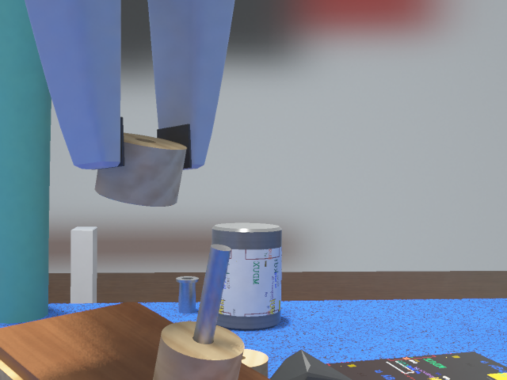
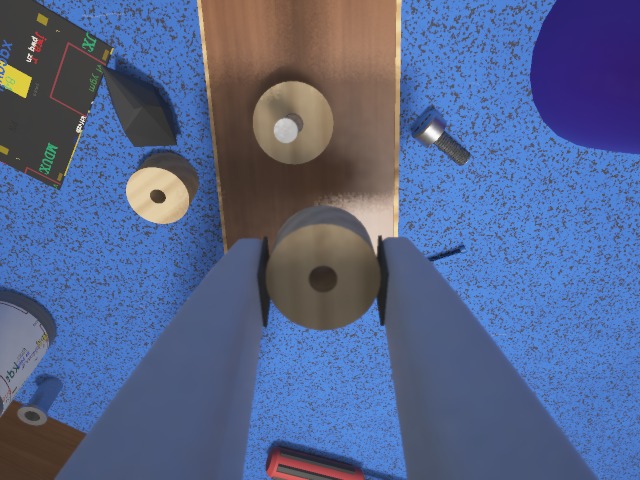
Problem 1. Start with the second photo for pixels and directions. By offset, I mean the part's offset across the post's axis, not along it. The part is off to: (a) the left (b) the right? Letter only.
b
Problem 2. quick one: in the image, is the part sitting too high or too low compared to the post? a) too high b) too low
b
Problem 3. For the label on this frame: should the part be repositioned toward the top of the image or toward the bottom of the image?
Top
